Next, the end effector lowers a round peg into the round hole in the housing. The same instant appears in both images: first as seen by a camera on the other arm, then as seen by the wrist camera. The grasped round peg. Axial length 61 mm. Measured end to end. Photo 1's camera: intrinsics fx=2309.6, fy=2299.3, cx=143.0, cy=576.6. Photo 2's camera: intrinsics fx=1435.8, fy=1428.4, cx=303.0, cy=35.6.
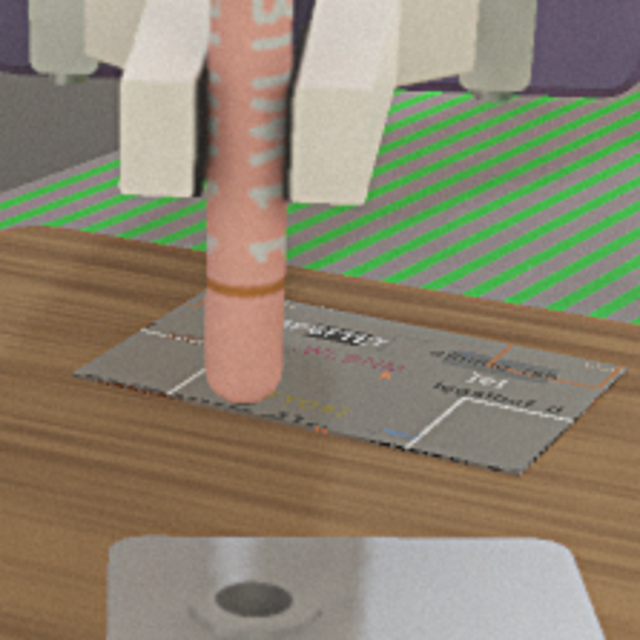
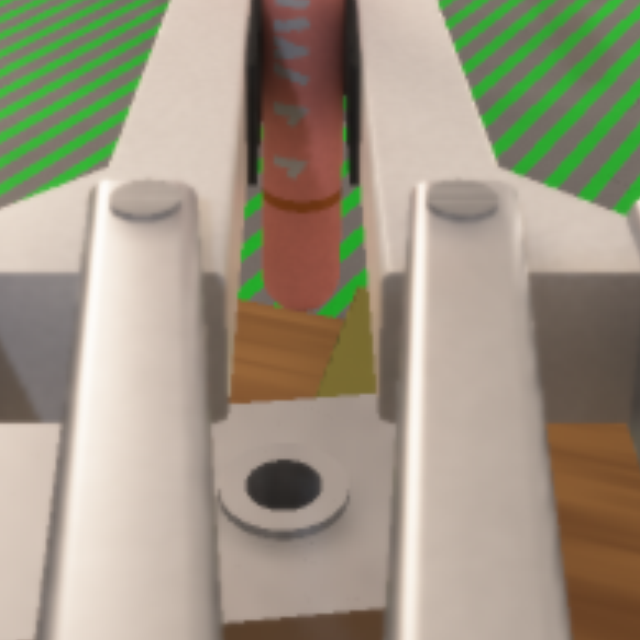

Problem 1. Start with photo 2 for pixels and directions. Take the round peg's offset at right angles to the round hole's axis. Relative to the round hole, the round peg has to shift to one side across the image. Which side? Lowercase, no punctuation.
left
